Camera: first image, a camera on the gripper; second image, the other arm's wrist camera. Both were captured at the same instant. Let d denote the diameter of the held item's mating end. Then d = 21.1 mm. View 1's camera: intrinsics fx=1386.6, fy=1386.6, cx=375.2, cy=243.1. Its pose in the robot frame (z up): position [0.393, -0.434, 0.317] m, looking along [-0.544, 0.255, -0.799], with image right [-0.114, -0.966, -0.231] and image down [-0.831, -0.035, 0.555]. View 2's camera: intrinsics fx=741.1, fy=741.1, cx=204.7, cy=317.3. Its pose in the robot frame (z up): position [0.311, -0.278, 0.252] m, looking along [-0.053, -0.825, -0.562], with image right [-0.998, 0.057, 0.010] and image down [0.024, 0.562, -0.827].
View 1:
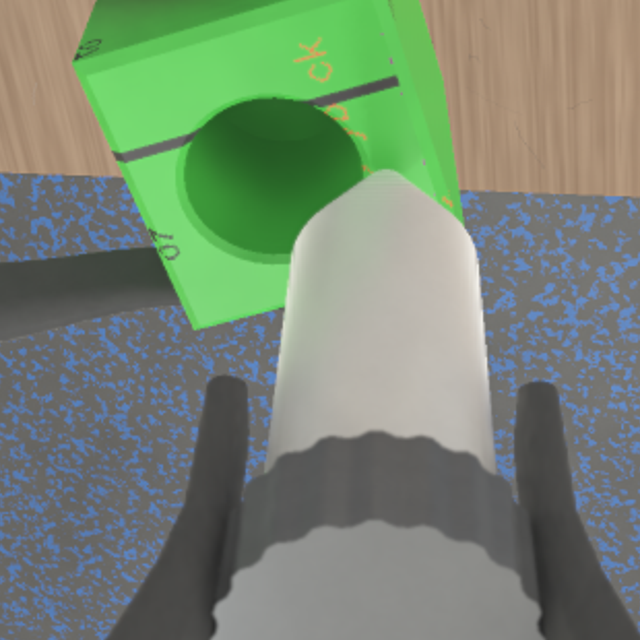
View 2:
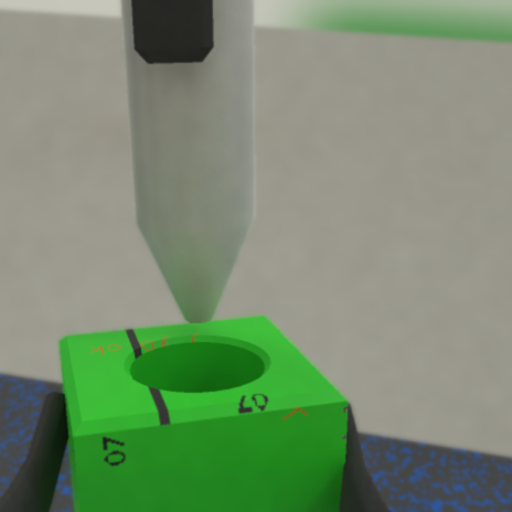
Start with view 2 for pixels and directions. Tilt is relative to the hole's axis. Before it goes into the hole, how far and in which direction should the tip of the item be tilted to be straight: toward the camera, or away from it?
2° toward the camera
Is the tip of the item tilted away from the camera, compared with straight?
Yes
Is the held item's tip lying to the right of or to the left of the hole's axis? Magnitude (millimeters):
0.5 mm right
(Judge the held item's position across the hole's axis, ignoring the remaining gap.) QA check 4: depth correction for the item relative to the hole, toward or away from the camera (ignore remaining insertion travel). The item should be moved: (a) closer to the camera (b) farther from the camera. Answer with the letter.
a
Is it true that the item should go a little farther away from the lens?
No
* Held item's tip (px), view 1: (385, 188)
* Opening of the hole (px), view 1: (273, 182)
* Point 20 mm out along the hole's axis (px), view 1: (266, 269)
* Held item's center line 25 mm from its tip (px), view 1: (383, 301)
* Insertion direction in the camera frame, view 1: [-0.02, -0.53, 0.85]
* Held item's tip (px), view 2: (198, 317)
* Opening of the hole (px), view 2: (197, 361)
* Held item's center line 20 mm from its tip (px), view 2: (194, 211)
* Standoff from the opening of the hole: 2.8 mm
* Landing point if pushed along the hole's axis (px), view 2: (199, 331)
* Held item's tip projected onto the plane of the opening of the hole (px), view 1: (385, 177)
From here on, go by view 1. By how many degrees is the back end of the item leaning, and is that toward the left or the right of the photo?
2°, toward the left.
